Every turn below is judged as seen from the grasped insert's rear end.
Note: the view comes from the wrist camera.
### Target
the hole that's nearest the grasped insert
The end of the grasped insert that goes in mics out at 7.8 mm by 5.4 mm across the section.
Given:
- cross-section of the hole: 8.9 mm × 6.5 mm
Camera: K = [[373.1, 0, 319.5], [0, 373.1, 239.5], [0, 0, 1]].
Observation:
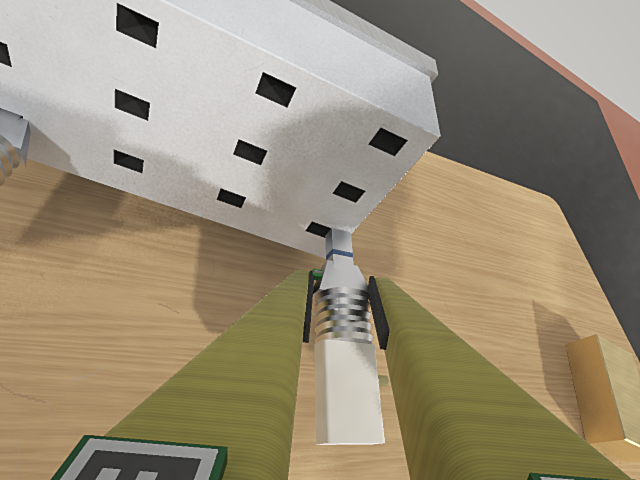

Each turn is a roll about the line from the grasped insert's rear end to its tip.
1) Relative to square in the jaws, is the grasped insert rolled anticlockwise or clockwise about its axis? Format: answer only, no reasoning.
clockwise
